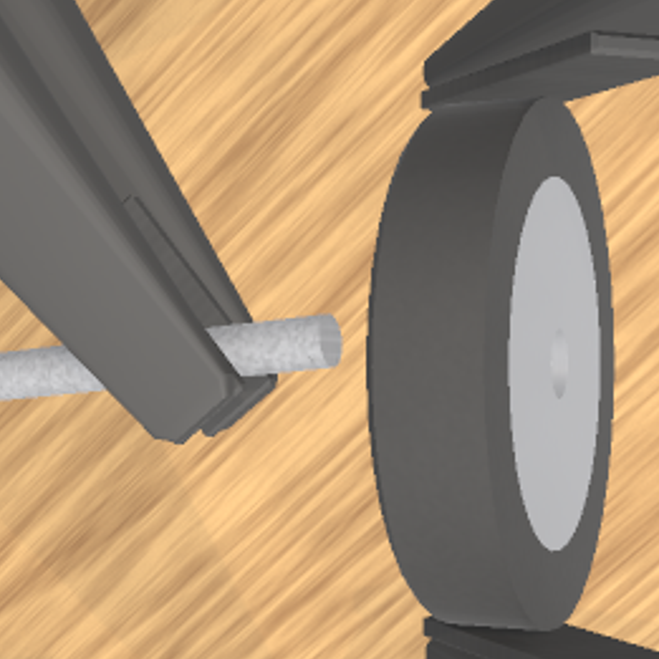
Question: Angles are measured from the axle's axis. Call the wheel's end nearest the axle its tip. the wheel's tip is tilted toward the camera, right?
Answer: yes
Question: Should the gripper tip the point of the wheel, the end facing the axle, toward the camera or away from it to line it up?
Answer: Away from it
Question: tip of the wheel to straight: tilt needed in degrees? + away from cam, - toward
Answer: +2°
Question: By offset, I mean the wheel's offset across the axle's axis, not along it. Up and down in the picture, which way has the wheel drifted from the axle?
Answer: Down
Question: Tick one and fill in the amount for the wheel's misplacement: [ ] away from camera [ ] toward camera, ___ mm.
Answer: Toward camera, 16.0 mm
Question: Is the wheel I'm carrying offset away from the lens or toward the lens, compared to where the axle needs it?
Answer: It's offset toward the lens.
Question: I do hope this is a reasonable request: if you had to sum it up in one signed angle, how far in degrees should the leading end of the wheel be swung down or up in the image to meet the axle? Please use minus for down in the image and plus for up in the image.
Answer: -5°
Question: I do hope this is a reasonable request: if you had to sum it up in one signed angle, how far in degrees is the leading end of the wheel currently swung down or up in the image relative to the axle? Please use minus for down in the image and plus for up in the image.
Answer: +5°
